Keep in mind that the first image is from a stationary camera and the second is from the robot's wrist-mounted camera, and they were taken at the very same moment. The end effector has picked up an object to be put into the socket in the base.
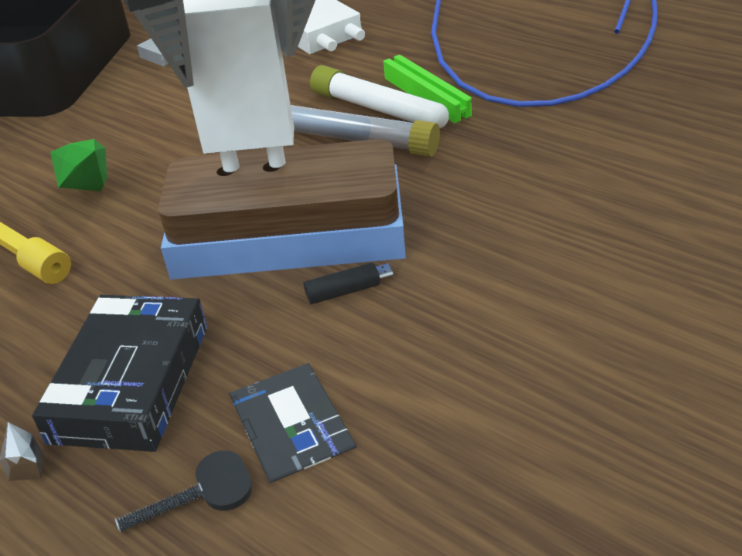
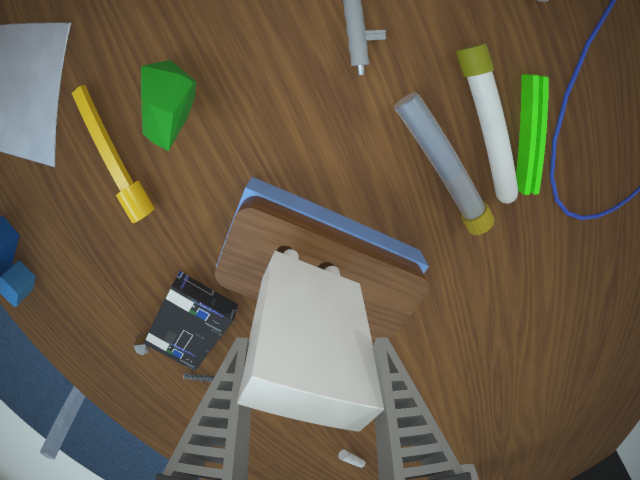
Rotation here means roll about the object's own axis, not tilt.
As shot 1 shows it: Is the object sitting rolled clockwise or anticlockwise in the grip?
clockwise
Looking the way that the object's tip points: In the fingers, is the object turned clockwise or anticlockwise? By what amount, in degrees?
clockwise, 25°
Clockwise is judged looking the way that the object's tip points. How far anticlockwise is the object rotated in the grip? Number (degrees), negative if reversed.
-25
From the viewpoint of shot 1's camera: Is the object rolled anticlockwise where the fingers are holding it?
no
